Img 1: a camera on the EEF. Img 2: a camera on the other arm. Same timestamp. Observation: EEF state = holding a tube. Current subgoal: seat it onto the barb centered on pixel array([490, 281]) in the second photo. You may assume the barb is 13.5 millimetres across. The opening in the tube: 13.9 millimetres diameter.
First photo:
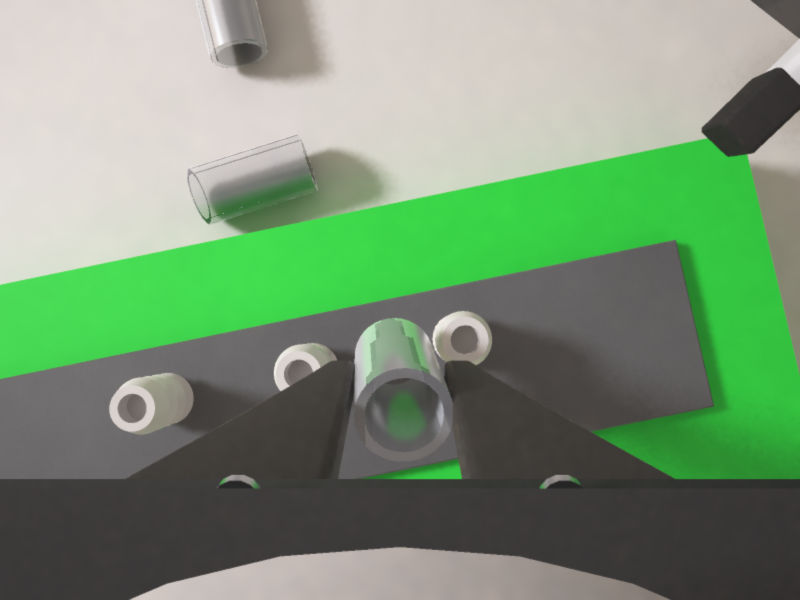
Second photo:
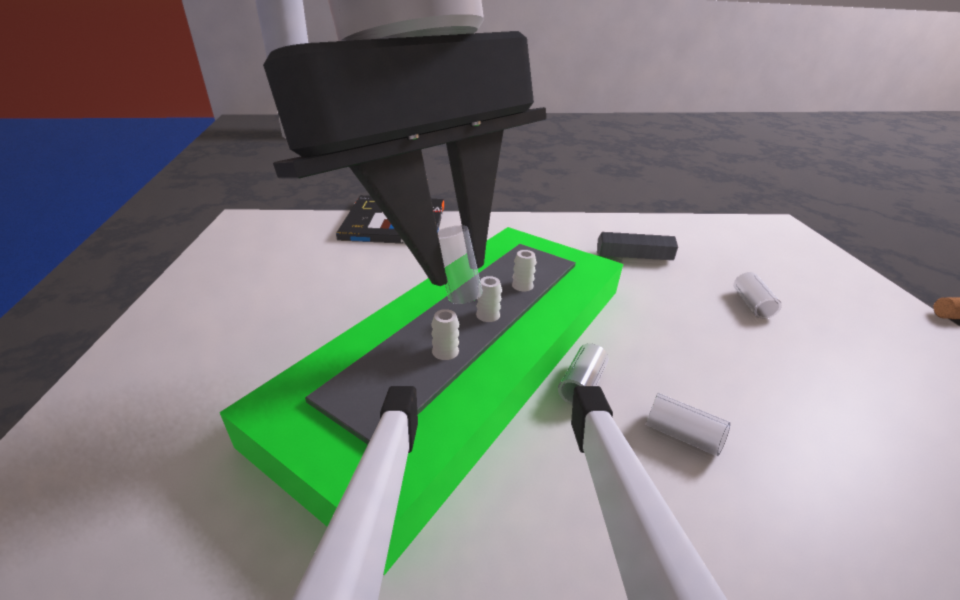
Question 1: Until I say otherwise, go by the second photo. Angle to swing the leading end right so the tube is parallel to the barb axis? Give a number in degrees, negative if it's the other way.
-14
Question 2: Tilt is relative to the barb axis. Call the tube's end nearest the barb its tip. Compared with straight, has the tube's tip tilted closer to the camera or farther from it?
Closer to the camera.
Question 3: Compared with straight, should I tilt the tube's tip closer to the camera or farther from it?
Farther from the camera.
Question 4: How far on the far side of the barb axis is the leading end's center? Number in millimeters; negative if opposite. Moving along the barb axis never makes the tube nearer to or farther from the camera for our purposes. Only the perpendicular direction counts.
-19
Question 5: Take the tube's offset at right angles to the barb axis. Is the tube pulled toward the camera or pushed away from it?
pulled
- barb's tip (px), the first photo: (298, 374)
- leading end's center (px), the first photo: (393, 355)
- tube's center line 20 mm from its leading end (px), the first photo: (399, 386)
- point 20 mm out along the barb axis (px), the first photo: (281, 380)
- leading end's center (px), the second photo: (465, 295)
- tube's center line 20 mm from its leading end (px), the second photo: (456, 259)
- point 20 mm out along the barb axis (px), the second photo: (492, 248)
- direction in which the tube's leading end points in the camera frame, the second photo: [0.21, 0.88, 0.43]
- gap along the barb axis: 3 mm
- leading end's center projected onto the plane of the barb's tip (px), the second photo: (465, 300)
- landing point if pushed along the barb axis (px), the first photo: (394, 354)
